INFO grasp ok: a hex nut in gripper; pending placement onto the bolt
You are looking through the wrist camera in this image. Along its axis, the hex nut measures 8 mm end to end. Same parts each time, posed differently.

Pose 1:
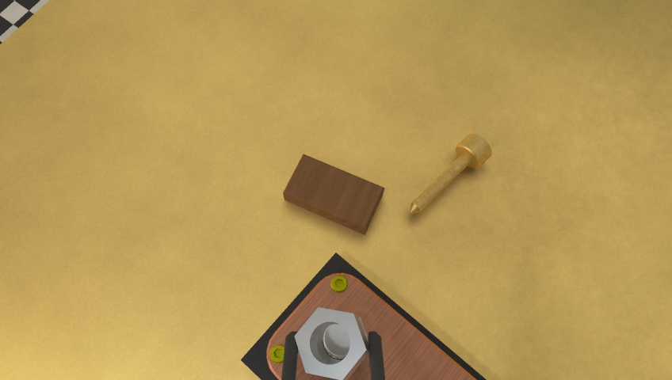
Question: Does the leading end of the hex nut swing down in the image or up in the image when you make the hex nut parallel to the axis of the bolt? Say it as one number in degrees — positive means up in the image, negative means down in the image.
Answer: -3.0
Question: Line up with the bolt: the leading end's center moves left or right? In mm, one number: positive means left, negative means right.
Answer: -1.3
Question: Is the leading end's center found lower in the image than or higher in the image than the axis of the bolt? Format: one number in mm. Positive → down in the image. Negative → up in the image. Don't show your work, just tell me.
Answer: 2.4
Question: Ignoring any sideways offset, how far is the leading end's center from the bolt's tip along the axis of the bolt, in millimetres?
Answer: Can't tell exactly from nearly end-on: roughly 7 to 24 mm. A side view would help.

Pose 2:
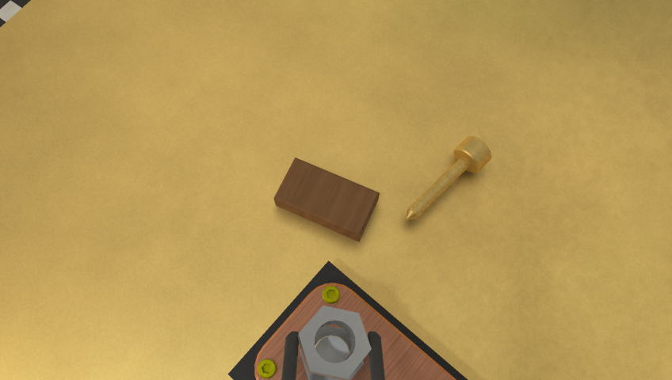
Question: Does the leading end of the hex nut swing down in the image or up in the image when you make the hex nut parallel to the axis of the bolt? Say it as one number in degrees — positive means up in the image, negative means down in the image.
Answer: 0.0
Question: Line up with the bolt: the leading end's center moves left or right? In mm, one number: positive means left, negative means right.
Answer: 0.0
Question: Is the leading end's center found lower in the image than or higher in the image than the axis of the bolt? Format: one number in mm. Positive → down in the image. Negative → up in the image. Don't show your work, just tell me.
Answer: -2.2
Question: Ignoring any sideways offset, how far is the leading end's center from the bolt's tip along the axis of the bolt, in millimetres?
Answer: Can't tell exactly from nearly end-on: roughly 0 to 16 mm. A side view would help.

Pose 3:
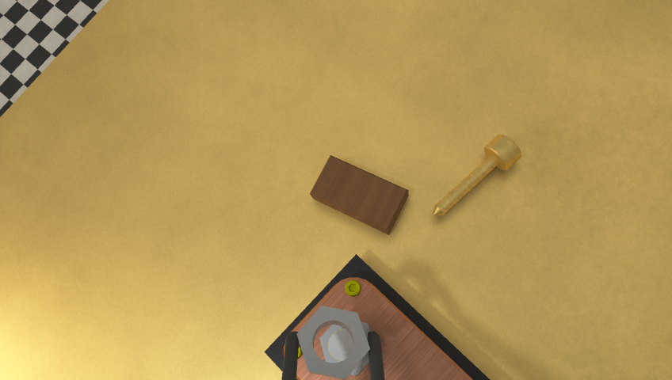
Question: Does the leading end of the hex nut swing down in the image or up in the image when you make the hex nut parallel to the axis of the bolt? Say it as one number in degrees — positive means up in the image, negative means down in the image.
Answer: 4.6
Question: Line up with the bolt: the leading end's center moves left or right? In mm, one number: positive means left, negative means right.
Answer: 0.0
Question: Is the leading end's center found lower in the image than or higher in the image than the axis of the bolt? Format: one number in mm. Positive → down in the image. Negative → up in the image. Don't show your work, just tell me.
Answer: -0.1
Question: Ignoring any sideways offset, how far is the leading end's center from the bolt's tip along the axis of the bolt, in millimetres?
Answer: Can't tell exactly from nearly end-on: roughly 19 to 37 mm. A side view would help.

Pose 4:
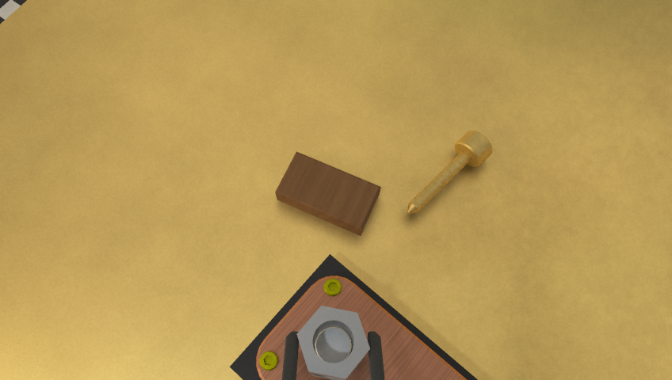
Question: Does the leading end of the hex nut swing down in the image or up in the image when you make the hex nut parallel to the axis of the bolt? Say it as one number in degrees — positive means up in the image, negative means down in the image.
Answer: 0.0
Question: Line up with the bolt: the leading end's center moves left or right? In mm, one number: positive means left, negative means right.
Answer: 0.0
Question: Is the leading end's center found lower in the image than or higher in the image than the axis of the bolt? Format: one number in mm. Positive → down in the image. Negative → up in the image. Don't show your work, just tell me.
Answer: 0.0
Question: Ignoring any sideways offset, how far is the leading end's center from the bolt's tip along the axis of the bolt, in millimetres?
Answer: Can't tell exactly from nearly end-on: roughly 0 to 16 mm. A side view would help.

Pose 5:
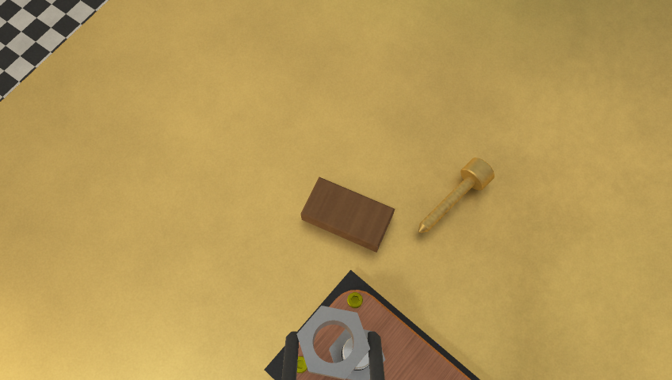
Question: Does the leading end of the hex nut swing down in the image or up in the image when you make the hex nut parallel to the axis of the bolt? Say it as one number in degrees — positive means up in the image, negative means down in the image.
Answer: 0.0
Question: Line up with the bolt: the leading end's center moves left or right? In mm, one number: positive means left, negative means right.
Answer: -7.7
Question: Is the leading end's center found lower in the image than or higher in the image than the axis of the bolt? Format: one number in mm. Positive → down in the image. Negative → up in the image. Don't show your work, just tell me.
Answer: 0.4
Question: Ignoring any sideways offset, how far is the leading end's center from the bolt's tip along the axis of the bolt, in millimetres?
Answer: Can't tell exactly from nearly end-on: roughly 25 to 44 mm. A side view would help.

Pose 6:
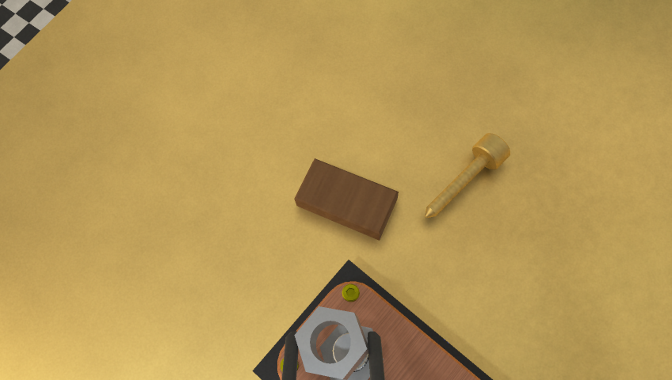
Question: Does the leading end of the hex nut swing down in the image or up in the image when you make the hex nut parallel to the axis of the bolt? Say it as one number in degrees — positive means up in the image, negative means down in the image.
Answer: -0.6
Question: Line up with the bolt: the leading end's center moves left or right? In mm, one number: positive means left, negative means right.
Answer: -3.8
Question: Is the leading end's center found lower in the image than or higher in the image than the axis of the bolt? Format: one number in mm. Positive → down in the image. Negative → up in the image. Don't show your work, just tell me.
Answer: -1.2
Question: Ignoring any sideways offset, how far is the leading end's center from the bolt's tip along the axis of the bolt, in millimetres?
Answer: Can't tell exactly from nearly end-on: roughly 4 to 20 mm. A side view would help.

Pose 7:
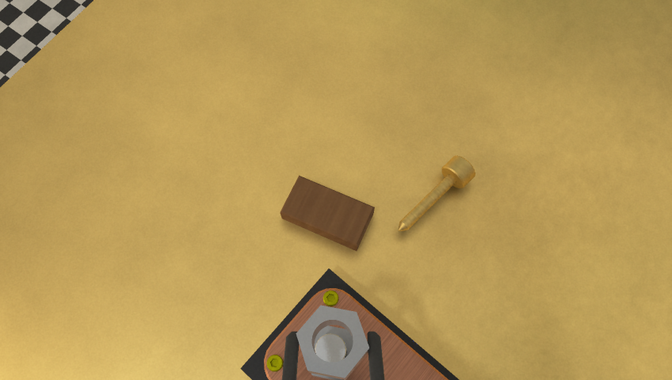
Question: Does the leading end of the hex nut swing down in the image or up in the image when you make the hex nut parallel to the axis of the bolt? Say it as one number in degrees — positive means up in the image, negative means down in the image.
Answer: 1.1
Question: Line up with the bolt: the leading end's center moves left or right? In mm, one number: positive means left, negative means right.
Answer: 1.2
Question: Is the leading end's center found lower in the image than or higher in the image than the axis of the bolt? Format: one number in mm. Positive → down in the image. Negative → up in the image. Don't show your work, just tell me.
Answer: 1.1
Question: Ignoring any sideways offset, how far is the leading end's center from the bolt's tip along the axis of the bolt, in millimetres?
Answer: Can't tell exactly from nearly end-on: roughly 24 to 43 mm. A side view would help.

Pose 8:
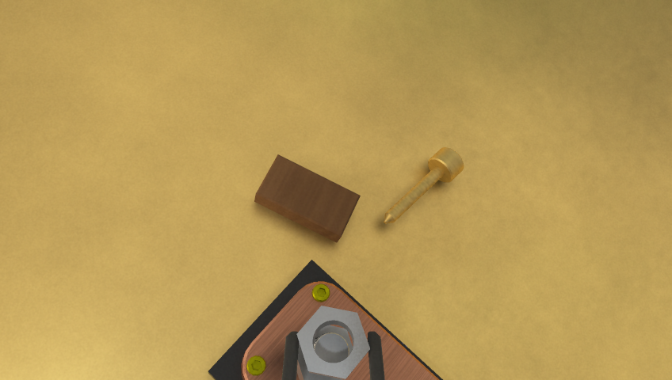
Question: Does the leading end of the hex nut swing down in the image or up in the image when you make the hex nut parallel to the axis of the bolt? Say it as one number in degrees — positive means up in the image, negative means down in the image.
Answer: -0.6
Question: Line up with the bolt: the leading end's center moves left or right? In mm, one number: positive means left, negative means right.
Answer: -0.2
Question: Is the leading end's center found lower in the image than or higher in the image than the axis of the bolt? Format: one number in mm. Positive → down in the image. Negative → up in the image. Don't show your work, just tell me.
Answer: -1.3
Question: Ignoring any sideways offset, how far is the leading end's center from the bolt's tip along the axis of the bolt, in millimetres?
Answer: Can't tell exactly from nearly end-on: roughly 1 to 17 mm. A side view would help.
